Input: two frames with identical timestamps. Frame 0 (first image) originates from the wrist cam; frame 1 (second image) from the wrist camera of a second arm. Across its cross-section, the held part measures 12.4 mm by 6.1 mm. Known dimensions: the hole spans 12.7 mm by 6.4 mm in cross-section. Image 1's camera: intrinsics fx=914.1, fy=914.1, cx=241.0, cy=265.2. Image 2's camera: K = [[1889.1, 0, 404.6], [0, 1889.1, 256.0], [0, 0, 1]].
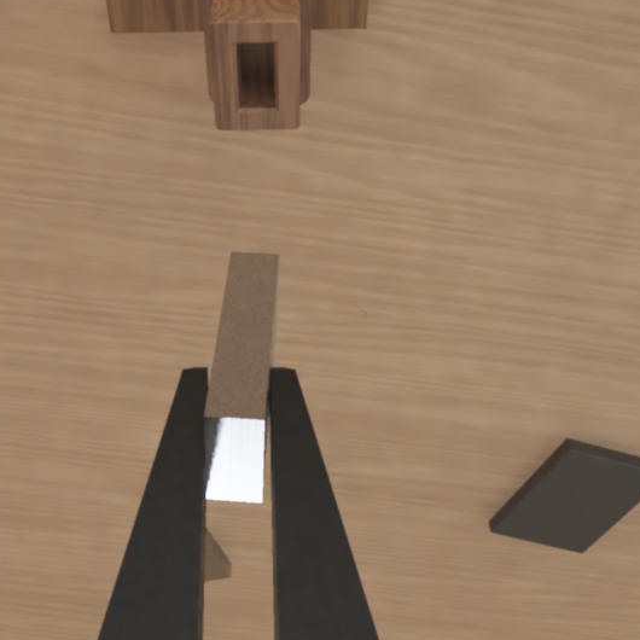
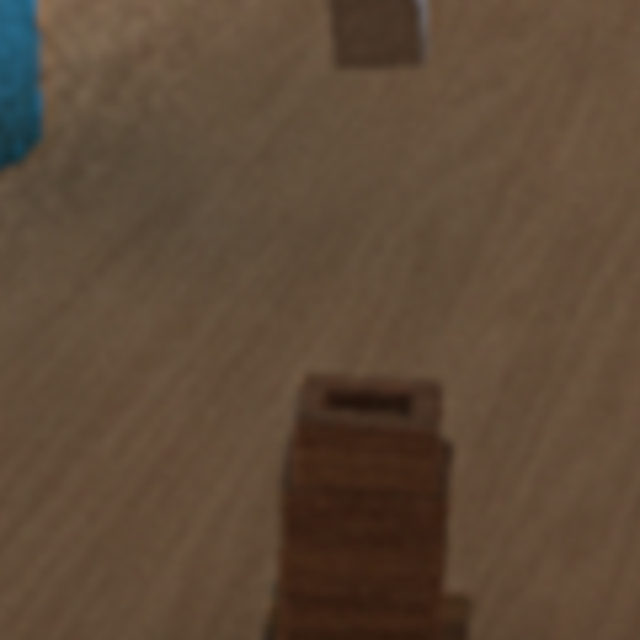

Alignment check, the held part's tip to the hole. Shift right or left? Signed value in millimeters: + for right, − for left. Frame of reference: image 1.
-1

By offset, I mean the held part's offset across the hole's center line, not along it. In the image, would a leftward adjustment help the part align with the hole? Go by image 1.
Yes

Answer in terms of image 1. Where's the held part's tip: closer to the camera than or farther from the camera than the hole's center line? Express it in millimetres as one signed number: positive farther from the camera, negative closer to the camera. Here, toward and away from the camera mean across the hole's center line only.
0

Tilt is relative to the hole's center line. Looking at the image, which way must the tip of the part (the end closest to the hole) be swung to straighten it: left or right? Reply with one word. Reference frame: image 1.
left

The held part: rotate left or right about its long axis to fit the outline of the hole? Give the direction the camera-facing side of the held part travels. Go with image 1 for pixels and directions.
left

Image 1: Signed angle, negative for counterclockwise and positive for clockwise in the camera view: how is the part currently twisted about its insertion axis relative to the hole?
2°

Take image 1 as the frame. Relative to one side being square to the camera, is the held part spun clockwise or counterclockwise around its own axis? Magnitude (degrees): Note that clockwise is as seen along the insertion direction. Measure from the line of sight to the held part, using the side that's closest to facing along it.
counterclockwise, 5°

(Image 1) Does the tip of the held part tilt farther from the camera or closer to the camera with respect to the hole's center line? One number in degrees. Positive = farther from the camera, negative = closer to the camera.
+6

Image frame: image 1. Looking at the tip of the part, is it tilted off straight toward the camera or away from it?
Away
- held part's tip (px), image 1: (254, 291)
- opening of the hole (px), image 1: (256, 78)
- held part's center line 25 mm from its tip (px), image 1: (237, 432)
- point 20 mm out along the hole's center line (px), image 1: (252, 143)
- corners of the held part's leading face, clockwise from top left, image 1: (231, 251), (279, 254), (276, 330), (230, 327)
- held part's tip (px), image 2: (382, 60)
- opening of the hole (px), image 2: (369, 399)
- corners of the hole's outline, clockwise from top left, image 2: (329, 386), (412, 391), (410, 412), (325, 407)
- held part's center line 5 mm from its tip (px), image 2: (379, 26)
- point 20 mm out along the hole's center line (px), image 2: (372, 280)
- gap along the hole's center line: 53 mm
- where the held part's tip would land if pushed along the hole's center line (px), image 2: (372, 395)
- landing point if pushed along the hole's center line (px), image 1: (263, 80)
